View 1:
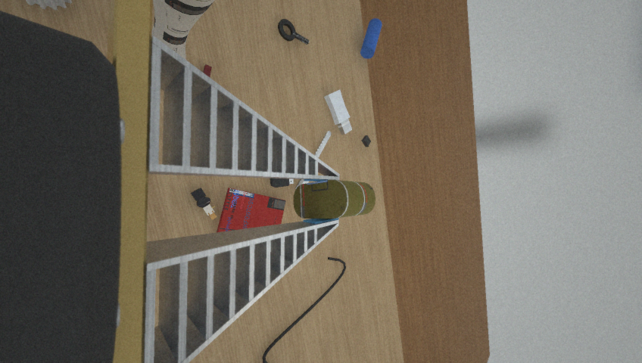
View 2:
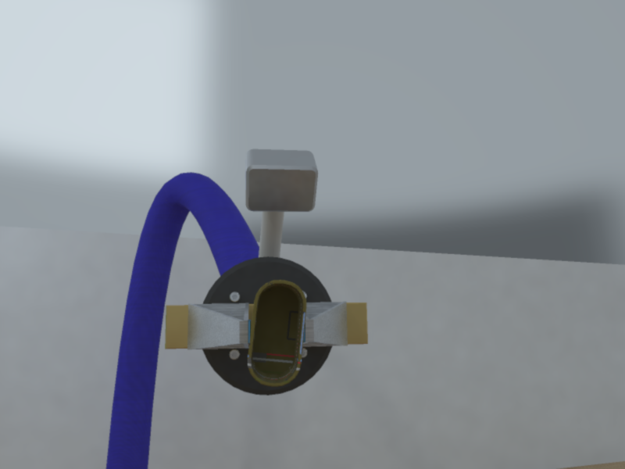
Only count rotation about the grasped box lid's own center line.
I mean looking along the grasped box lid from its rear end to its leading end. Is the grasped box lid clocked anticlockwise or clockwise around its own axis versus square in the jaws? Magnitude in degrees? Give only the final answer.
Anticlockwise, 6.5 degrees
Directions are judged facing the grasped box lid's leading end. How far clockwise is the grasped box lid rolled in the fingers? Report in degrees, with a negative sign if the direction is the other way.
6.5
